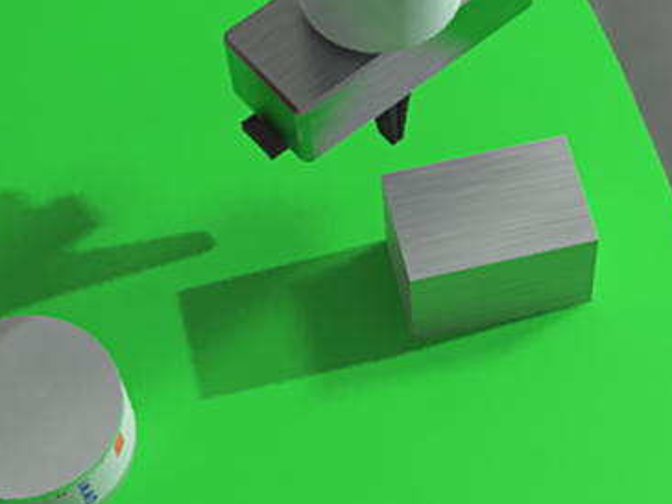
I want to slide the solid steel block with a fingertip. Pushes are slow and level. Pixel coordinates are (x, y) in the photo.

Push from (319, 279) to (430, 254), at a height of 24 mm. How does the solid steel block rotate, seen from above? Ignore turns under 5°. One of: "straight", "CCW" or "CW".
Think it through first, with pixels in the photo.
In the photo, it goes mostly right.
The center of mass is at (488, 239).
The push's line passes through the center of mass.
Pushing right, through the center of mass, slides it with almost no turn.
Answer: straight
